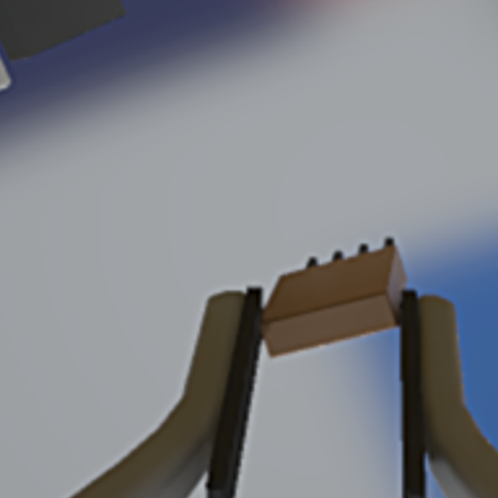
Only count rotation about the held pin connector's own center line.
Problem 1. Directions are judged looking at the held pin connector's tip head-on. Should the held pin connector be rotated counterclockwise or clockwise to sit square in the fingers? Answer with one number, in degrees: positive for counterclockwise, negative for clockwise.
19

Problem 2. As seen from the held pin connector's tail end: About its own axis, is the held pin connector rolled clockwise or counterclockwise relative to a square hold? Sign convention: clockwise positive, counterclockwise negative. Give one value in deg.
-19

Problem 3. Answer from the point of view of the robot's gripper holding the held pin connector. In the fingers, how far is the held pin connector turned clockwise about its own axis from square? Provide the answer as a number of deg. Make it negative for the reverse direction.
-19
